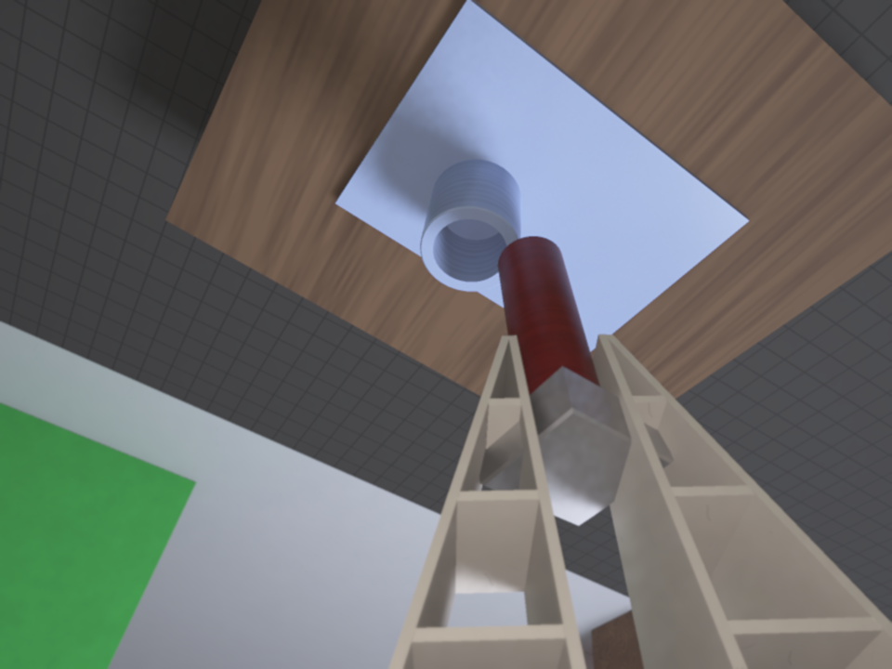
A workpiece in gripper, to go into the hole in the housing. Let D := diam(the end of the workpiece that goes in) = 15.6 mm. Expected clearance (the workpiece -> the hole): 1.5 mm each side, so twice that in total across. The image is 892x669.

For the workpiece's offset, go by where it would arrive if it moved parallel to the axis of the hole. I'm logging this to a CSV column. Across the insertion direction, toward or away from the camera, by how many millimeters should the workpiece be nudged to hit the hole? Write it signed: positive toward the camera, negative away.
-1.6
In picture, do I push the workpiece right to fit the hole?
No
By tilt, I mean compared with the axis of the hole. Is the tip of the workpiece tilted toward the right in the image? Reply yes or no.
no
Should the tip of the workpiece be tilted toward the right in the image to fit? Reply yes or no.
yes
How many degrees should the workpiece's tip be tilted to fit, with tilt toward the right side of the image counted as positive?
7°
